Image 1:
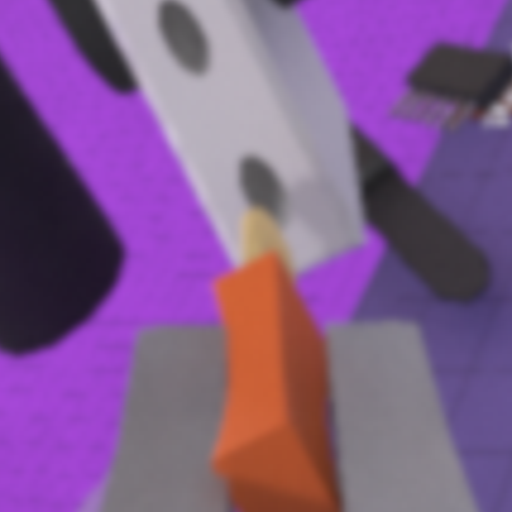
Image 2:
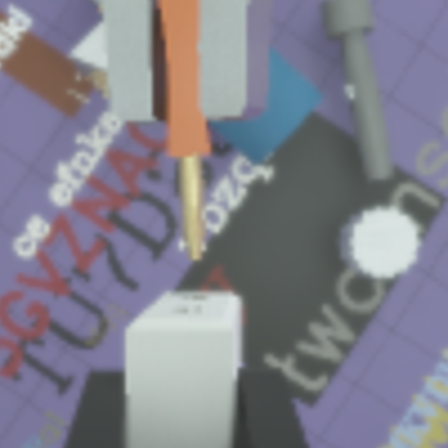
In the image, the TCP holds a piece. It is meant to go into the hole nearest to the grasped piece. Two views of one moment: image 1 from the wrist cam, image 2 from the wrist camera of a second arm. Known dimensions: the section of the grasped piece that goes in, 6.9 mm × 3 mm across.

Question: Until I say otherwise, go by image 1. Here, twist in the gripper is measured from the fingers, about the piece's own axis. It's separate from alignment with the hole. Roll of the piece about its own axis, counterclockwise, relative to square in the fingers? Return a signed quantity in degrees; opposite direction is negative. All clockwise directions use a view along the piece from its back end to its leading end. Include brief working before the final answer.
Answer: Across its leading end, its midline runs from (258,234) to (276,225)
Square in the fingers, that would run from (257,230) to (277,229)
So it's rolled about 26° counterclockwise
=> 26
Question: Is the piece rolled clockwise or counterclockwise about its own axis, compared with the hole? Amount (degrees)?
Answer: counterclockwise, 3 degrees
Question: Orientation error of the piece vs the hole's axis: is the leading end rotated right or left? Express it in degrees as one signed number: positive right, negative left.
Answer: 0
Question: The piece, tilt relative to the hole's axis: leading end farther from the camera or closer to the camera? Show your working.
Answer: If it were straight, the piece would be seen about 32° from end-on
It's seen about 26° from end-on
Its back end leans 32 - 26 = 6° closer to the camera, so its leading end points farther from the camera
=> farther
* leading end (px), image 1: (267,230)
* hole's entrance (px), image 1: (264,193)
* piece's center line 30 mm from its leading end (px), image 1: (282,465)
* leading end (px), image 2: (195,257)
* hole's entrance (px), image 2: (195,297)
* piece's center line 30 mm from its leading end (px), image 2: (181,25)
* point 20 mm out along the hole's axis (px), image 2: (194,142)
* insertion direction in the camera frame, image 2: [0.00, 0.98, -0.17]
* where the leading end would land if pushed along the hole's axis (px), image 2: (195,297)
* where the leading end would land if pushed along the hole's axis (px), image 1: (265,194)
